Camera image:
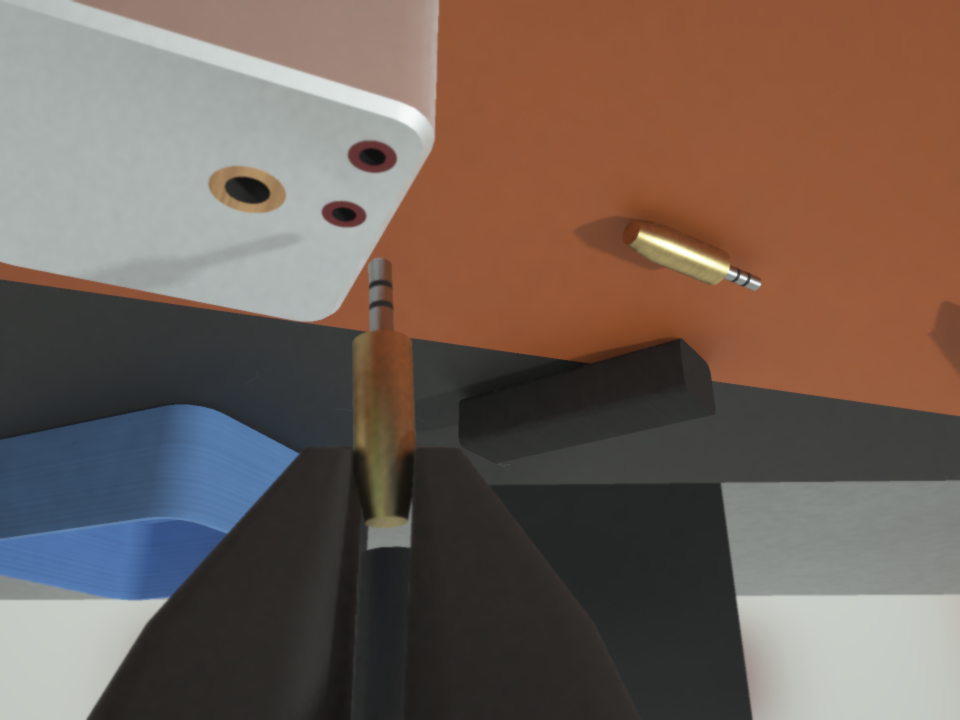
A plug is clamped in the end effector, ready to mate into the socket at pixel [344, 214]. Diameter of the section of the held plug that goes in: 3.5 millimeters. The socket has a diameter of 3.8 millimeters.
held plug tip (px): x=380, y=262
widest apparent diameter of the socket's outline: 25 px
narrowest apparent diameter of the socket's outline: 14 px
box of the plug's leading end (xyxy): [372, 257, 388, 266]
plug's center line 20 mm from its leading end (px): x=383, y=381
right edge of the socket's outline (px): x=356, y=215
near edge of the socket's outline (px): x=344, y=207
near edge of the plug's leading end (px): x=380, y=257
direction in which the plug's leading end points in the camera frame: [-0.07, -0.90, 0.44]
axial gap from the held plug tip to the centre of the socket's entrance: 8.6 mm
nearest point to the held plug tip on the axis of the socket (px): x=340, y=260
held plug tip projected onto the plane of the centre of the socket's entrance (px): x=383, y=216

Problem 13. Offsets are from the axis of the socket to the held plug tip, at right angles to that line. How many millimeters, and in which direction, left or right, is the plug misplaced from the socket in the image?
6.0 mm, right

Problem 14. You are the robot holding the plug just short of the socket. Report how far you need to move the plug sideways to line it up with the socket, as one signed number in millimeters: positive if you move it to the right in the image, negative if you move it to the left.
-6.0 mm

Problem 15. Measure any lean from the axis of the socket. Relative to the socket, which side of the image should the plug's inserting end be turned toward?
Right

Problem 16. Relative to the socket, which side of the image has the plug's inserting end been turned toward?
Left
